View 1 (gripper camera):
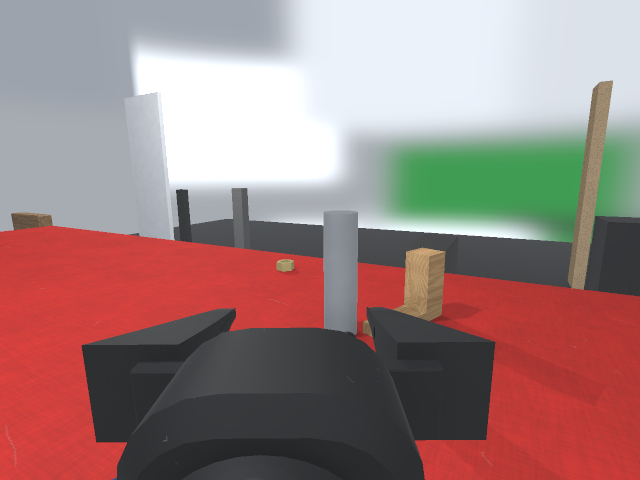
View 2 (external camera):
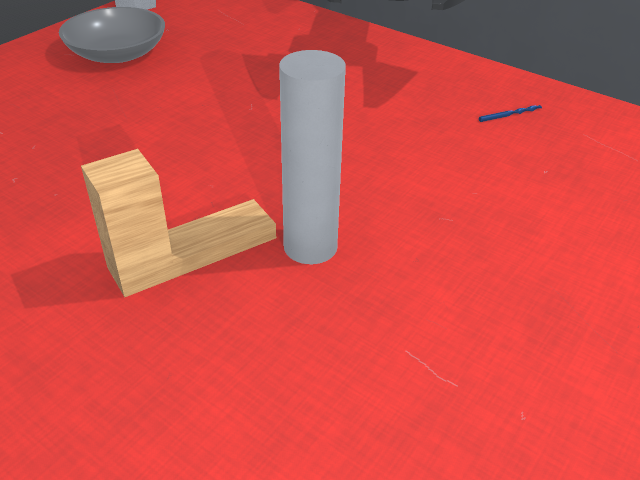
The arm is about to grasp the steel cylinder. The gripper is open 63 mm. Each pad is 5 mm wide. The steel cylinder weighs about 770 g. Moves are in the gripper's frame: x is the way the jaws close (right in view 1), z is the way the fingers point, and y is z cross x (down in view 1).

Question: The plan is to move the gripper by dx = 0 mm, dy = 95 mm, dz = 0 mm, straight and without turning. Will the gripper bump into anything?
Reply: Yes.
